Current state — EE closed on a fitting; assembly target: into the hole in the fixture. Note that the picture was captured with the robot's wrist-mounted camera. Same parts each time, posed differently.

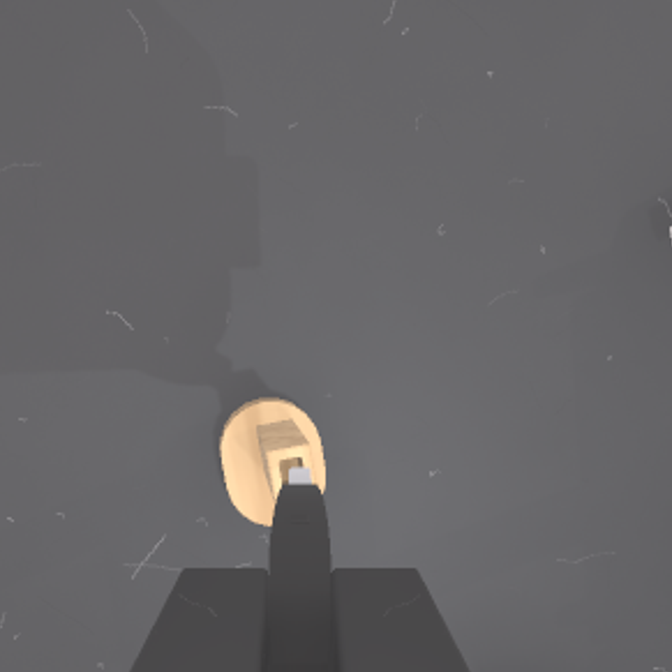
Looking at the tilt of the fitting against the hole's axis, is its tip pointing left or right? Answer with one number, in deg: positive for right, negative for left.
6
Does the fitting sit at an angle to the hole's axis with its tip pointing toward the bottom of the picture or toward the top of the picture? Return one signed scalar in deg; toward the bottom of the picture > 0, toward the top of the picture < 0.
-5
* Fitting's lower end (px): (300, 484)
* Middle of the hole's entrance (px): (293, 476)
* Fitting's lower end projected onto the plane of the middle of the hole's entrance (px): (292, 470)

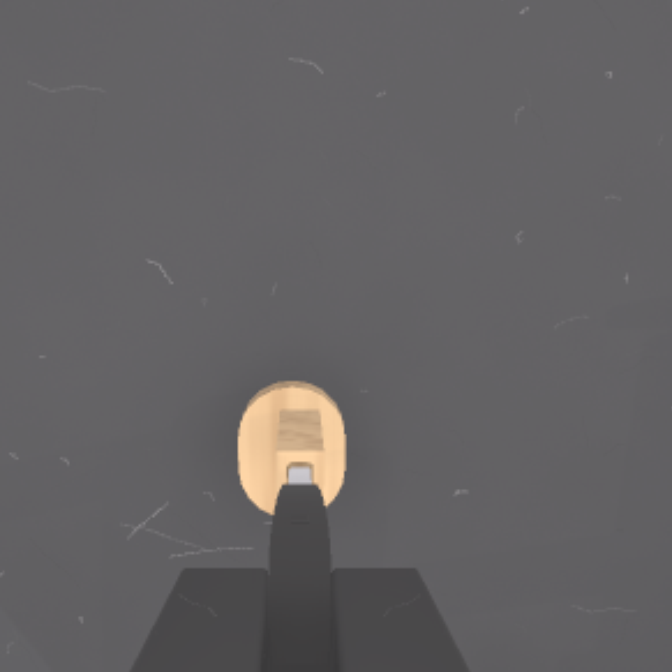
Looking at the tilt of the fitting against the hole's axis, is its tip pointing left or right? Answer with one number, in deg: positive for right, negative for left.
0
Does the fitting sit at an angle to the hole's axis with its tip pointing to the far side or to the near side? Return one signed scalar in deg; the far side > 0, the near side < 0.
0
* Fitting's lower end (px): (300, 484)
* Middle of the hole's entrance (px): (300, 481)
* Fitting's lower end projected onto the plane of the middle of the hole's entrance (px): (300, 481)

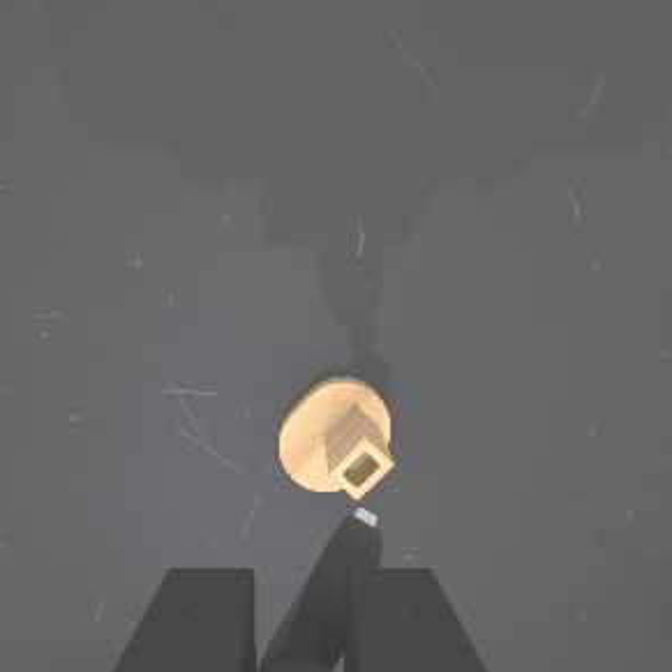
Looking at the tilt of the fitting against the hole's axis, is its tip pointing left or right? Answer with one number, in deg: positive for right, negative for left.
7
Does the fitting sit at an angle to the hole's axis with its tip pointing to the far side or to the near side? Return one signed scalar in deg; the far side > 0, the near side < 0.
8
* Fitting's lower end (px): (360, 526)
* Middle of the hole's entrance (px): (361, 470)
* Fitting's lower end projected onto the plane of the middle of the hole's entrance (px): (351, 480)

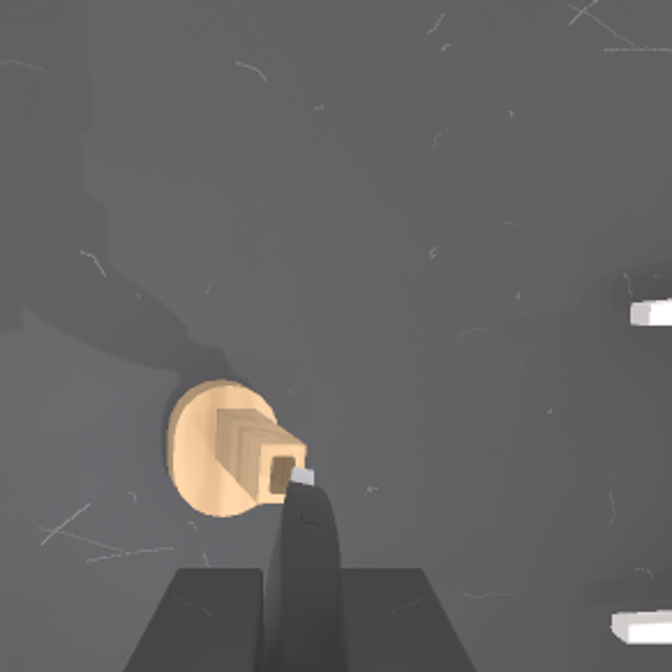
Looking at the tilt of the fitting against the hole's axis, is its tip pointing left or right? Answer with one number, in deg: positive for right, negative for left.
17
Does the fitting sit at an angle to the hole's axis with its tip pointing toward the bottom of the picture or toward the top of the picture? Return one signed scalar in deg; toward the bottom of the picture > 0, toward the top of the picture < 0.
-1
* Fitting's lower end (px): (299, 484)
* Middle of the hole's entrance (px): (282, 475)
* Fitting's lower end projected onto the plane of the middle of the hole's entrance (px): (289, 476)

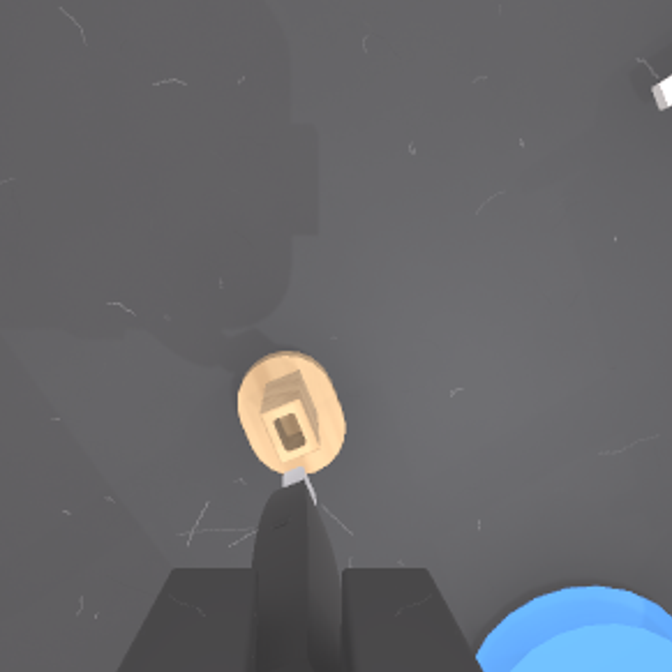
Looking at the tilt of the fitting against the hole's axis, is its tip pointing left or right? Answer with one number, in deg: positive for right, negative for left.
0
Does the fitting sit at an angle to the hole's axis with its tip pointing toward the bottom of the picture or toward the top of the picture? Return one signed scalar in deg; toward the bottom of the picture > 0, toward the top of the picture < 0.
0
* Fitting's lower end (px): (299, 484)
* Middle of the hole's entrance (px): (290, 432)
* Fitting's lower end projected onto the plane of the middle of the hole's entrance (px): (299, 453)
